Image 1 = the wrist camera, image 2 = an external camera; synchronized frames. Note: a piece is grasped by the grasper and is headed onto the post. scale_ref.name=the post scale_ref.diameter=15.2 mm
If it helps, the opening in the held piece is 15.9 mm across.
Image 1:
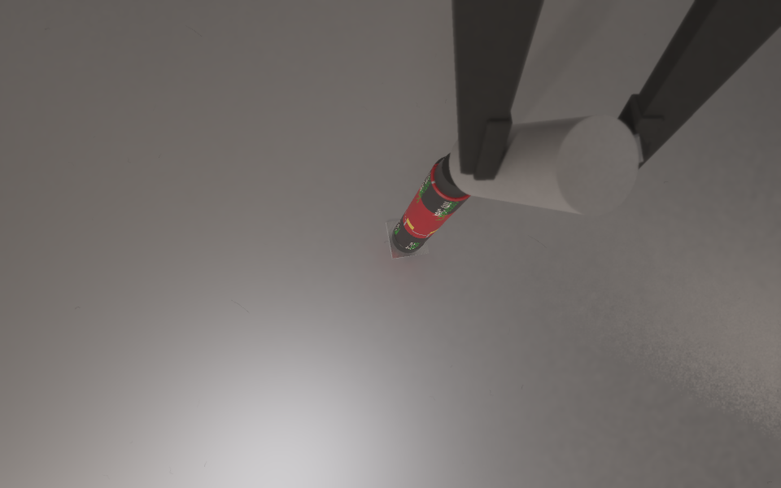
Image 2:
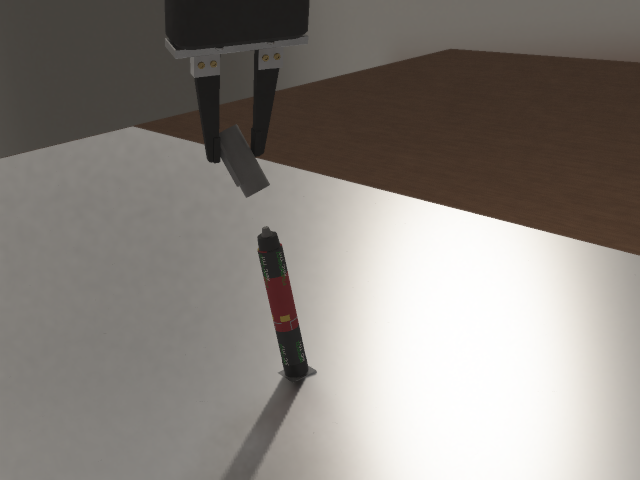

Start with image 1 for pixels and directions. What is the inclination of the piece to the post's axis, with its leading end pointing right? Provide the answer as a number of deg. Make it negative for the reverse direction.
-11

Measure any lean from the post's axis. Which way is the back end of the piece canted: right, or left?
It's canted right.

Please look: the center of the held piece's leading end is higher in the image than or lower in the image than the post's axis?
Lower

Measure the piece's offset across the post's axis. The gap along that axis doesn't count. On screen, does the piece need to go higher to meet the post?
Yes

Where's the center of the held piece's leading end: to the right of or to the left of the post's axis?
Left

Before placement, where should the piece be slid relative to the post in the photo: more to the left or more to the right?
It should be slid more to the right.

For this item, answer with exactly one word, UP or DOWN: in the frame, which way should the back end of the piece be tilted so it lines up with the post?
UP
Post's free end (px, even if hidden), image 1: [466, 162]
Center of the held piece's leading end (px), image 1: [479, 162]
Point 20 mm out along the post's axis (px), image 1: [486, 137]
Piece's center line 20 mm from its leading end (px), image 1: [519, 163]
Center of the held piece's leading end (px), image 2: [258, 191]
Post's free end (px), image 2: [265, 227]
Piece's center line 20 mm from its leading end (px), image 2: [243, 165]
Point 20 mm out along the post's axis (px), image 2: [259, 200]
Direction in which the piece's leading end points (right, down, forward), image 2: [0.48, 0.87, 0.09]
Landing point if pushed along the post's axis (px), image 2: [265, 222]
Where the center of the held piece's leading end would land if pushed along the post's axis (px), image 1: [457, 188]
